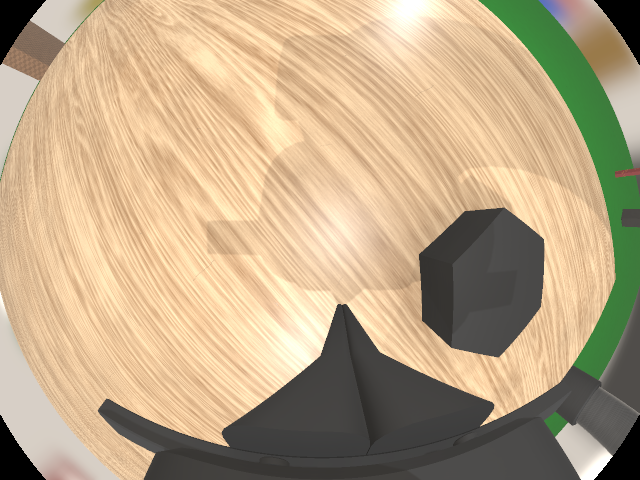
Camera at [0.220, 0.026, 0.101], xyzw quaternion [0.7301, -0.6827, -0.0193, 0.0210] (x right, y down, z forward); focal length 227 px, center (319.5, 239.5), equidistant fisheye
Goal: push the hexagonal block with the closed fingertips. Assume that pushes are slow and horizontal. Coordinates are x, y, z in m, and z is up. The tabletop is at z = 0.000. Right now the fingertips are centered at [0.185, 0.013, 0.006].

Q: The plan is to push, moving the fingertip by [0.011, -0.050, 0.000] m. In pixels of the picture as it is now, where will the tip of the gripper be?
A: [445, 289]

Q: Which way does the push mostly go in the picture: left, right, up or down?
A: right

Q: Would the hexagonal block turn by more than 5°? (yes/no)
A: no

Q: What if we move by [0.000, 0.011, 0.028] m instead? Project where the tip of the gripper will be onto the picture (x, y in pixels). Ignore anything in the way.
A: [316, 338]

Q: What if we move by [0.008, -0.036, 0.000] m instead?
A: [419, 294]
